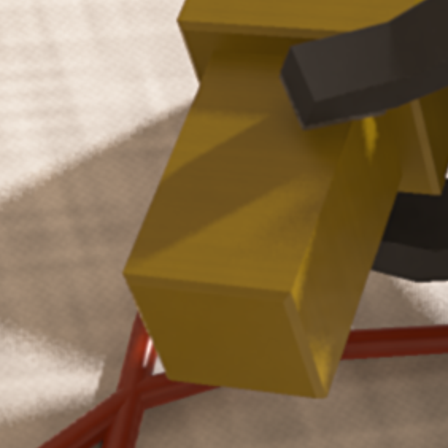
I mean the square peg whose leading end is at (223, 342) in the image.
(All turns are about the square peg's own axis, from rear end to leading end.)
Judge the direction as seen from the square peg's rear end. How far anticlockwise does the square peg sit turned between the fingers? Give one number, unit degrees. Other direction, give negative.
-27.1
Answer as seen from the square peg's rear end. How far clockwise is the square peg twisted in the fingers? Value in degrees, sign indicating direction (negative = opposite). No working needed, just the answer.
27.1
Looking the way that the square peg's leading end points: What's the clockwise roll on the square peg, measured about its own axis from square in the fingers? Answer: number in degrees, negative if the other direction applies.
27.1
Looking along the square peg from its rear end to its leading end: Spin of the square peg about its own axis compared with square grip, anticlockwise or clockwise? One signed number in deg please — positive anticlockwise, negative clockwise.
-27.1
